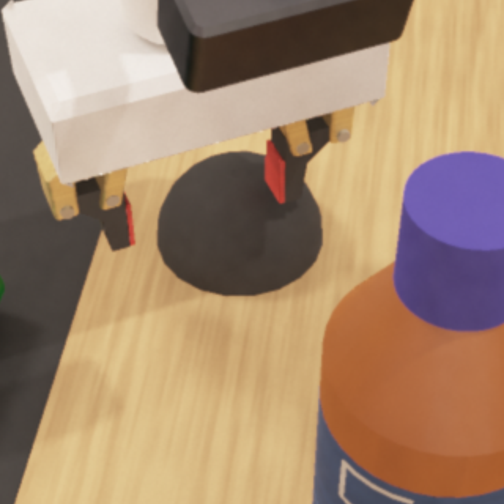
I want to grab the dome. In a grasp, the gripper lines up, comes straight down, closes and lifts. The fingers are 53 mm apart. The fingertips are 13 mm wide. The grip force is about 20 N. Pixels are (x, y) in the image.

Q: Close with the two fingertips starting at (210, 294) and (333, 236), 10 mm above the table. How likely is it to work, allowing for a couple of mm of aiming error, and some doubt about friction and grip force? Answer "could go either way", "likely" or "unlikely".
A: unlikely
